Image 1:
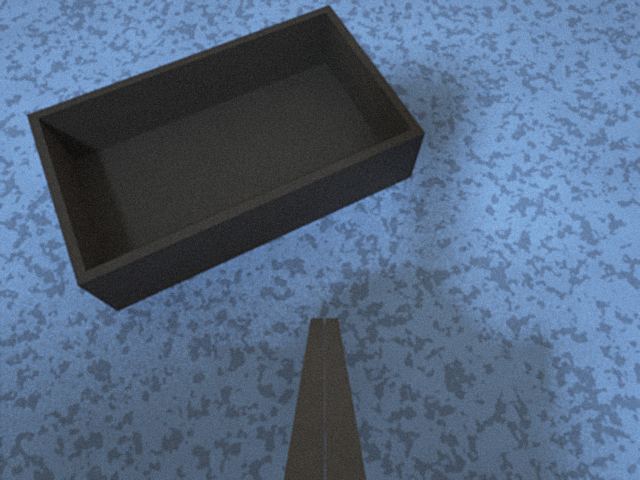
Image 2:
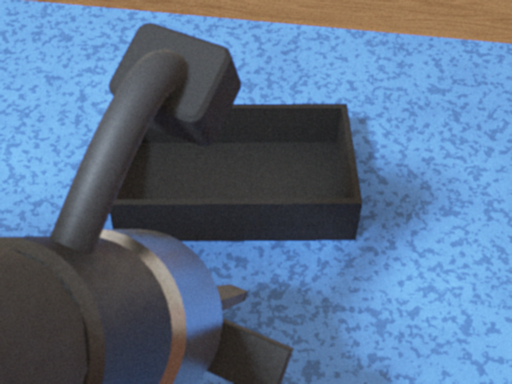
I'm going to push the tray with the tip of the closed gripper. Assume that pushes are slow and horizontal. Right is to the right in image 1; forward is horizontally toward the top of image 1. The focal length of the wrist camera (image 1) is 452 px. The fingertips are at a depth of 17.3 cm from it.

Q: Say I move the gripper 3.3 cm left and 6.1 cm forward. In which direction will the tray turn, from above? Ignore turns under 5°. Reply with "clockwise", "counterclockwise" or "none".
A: none

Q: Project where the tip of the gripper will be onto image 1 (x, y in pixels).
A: (248, 185)

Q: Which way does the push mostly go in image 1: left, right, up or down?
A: up

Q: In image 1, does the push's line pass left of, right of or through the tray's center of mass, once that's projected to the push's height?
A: Through it

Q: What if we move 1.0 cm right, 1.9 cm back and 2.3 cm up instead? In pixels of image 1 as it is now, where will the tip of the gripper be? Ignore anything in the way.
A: (355, 362)
